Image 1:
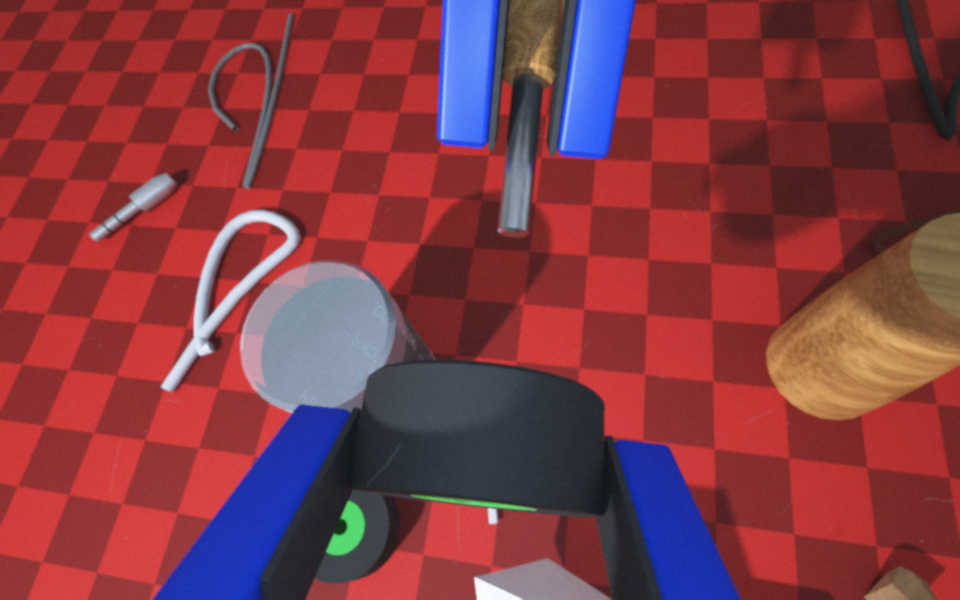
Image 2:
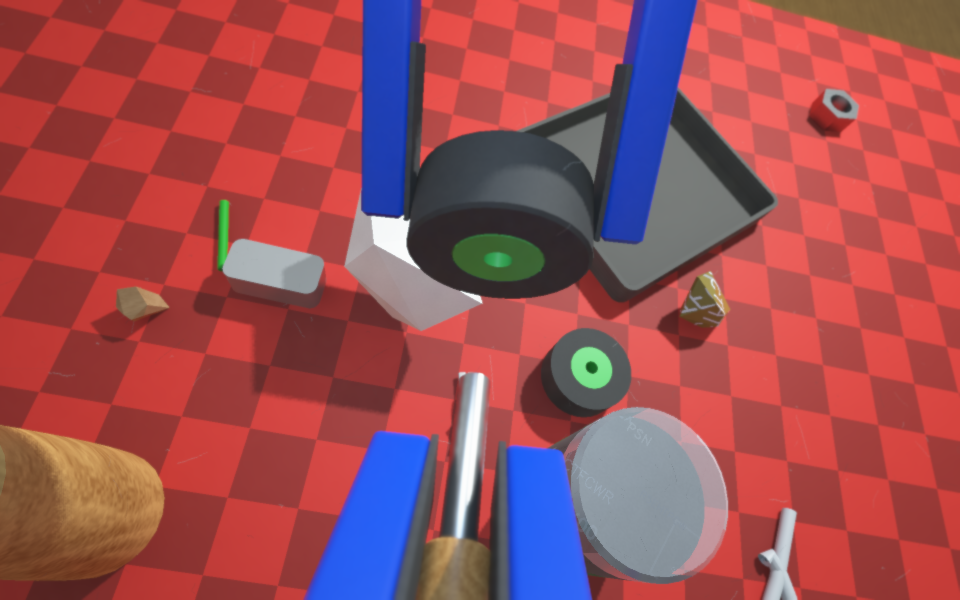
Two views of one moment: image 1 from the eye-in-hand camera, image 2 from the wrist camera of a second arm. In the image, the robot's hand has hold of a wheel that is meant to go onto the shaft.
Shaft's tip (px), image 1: (513, 234)
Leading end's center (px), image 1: (485, 392)
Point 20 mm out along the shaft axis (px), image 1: (502, 344)
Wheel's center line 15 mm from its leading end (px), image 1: (475, 484)
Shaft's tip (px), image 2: (475, 379)
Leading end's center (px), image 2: (498, 259)
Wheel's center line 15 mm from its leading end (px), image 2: (503, 202)
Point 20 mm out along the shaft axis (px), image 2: (483, 298)
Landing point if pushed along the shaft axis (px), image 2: (488, 370)
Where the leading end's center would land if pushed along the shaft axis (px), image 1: (501, 229)

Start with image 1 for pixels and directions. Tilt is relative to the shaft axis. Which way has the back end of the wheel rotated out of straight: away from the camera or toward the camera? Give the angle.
Toward the camera, 16.5°

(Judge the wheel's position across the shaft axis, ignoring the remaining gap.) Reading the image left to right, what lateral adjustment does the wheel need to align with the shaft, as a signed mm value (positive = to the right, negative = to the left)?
+2 mm

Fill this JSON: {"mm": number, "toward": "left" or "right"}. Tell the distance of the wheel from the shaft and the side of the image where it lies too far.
{"mm": 2, "toward": "left"}

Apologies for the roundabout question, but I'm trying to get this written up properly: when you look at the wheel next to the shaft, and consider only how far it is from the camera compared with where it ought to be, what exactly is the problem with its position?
It's too close to the camera

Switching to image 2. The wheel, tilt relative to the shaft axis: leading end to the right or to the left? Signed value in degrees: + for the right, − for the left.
-0.5

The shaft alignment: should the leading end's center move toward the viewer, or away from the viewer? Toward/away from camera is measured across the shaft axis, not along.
Away

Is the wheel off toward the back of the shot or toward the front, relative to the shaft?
Toward the front
